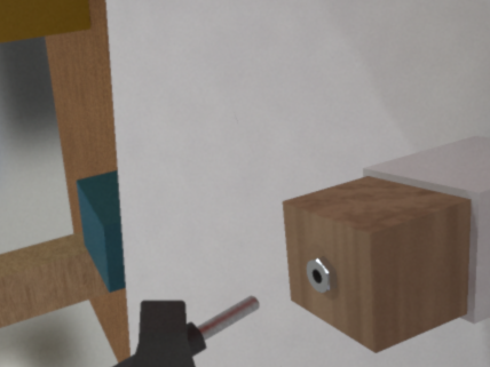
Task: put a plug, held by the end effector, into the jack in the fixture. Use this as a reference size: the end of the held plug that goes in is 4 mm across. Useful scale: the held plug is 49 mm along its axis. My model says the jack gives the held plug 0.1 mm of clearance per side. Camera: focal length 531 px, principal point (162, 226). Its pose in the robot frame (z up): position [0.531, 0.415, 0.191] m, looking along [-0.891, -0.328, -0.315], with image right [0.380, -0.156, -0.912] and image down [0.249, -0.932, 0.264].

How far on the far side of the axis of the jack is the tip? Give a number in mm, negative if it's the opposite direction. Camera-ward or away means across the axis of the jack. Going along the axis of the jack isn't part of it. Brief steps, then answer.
Tip at (256, 301), jack at (317, 276)
Gap along the axis ≈ 20.2 mm
Pushed straight in, it lands at (319, 278)
Its miss has a component of 1.7 px toward the camera
Scale that way ≈ 2.0 px/mm
Offset = 1.7 / 2.0 = 0.8 mm
=> -0.8
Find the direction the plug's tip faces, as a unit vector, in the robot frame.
[-0.01, 0.19, -0.98]
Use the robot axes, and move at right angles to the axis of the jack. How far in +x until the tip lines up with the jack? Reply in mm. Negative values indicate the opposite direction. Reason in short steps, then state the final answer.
Move down in the image ≈ -0.8 mm, along [0.52, -0.85, 0.00]
Move away from the camera ≈ 0.8 mm, along [-0.85, -0.52, 0.00]
x: -0.8 × 0.52 + 0.8 × -0.85 = -1.1 mm
=> -1.1
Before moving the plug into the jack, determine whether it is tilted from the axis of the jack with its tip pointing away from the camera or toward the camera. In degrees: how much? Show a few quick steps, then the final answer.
If it were straight, the plug would be seen about 65° from end-on
It's seen about 70° from end-on
Its rear end leans 70 - 65 = 5° away from the camera, so its tip points toward the camera
=> Toward, 5°
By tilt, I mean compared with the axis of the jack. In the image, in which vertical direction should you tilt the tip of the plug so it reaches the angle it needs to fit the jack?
Down
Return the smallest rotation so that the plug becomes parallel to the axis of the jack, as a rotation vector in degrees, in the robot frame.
[-11, -1, 0]
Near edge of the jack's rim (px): (321, 274)
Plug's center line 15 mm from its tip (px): (208, 329)
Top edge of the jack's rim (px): (314, 269)
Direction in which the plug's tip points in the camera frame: [0.86, -0.44, 0.26]
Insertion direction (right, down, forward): [0.91, -0.26, 0.31]
